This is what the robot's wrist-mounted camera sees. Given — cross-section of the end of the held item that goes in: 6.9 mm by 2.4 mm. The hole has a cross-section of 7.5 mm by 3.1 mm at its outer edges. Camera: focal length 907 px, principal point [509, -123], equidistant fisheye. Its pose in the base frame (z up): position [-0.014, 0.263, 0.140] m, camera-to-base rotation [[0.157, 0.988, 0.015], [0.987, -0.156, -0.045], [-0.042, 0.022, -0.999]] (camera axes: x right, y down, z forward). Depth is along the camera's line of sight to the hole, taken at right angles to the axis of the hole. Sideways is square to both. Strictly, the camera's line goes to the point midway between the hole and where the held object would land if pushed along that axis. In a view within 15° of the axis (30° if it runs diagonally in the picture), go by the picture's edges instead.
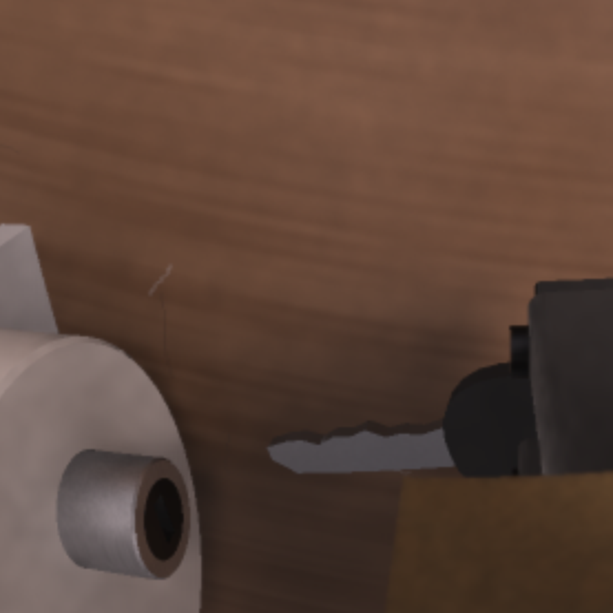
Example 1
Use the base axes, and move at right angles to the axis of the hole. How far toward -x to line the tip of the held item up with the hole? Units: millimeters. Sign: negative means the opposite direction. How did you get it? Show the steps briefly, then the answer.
Move toward the bottom of the picture ≈ 11.7 mm, along [0.77, -0.04, 0.64]
Move further from the camera ≈ 6.8 mm, along [0.64, -0.03, -0.77]
x: 11.7 × 0.77 + 6.8 × 0.64 = 13.4 mm
=> -13.4
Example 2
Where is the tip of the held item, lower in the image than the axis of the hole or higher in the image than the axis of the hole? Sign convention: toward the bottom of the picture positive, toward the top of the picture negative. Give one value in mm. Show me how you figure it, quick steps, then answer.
Leading end at [272, 448], hole at [164, 519]
Gap along the axis ≈ 19.1 mm
Pushed straight in, it lands at [145, 439]
Its miss has a component of 77.4 px toward the top of the picture
Scale that way ≈ 6.63 px/mm
Offset = 77.4 / 6.63 = 11.7 mm
=> -11.7
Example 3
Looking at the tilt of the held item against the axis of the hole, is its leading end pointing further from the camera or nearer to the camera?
Further
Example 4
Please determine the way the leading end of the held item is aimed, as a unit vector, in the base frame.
[0.08, -0.99, -0.08]
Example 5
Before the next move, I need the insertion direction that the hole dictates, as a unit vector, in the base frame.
[-0.05, -1.00, 0.00]
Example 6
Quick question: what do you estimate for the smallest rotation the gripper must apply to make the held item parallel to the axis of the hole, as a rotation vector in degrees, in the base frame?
[-5, 0, -7]
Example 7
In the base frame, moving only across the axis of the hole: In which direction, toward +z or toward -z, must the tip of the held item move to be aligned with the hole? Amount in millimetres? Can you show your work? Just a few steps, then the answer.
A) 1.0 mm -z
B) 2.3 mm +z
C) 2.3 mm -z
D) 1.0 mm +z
Move toward the bottom of the picture ≈ 11.7 mm, along [0.77, -0.04, 0.64]
Move further from the camera ≈ 6.8 mm, along [0.64, -0.03, -0.77]
z: 11.7 × 0.64 + 6.8 × -0.77 = 2.3 mm
=> B
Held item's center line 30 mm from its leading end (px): [491, 436]
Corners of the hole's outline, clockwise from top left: [160, 493], [174, 531], [167, 544], [153, 506]
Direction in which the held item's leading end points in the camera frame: [-0.97, 0.23, 0.13]
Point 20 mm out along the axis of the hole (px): [296, 530]
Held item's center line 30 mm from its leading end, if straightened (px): [498, 447]
